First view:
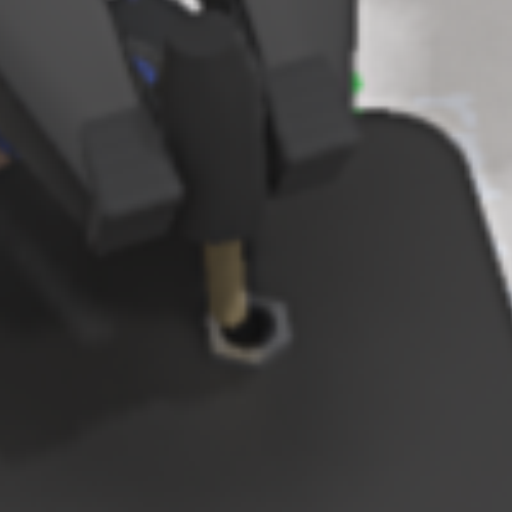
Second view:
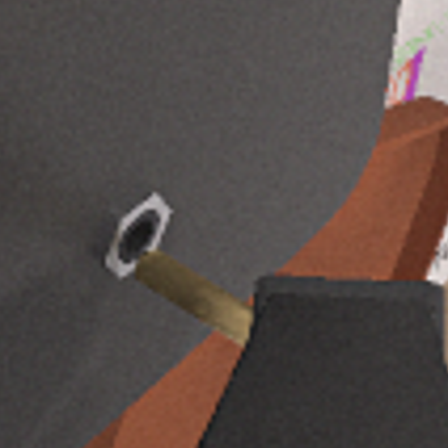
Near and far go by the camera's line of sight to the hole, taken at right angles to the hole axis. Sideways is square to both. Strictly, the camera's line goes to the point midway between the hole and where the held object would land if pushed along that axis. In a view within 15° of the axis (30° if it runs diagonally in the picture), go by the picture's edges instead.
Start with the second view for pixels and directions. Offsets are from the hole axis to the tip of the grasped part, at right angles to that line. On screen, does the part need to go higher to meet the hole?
Yes
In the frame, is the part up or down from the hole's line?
It's down from the line in the frame.
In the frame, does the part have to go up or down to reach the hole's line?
It has to go up in the frame.
